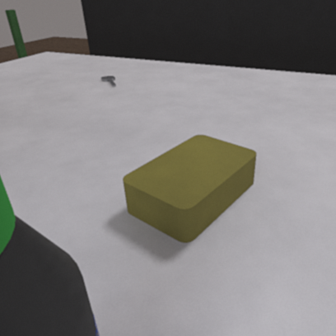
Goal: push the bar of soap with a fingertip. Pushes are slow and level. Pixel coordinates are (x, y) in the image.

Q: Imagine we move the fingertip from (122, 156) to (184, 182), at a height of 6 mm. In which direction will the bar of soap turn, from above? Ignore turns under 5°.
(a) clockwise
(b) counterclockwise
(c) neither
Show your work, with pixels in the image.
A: In the image, it goes mostly right.
The center of mass is at (194, 180). Projected to the push's height, it's at (194, 188).
The push's line passes through the center of mass.
Pushing right, through the center of mass, slides it with almost no turn.
Answer: c
